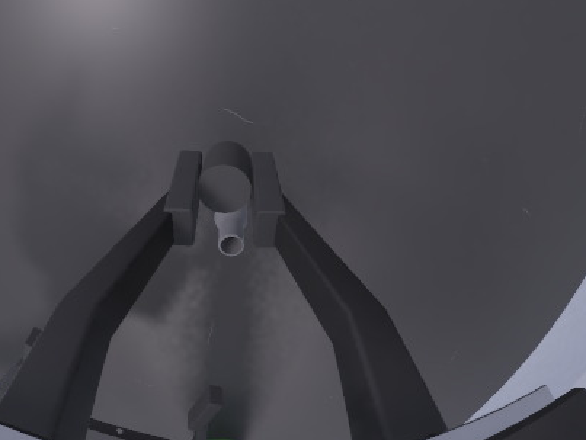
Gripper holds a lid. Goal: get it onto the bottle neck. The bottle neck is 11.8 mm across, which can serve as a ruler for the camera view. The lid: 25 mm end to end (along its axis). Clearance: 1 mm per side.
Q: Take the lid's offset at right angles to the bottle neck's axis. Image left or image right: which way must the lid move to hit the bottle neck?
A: Image right
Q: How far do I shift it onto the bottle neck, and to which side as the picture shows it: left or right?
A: 1.3 mm to the right
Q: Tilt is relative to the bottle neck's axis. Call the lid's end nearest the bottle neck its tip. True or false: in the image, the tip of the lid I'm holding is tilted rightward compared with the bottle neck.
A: True
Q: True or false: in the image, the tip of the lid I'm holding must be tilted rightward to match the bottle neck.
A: False
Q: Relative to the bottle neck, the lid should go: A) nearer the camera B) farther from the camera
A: B
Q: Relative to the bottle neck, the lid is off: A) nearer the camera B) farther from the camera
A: A
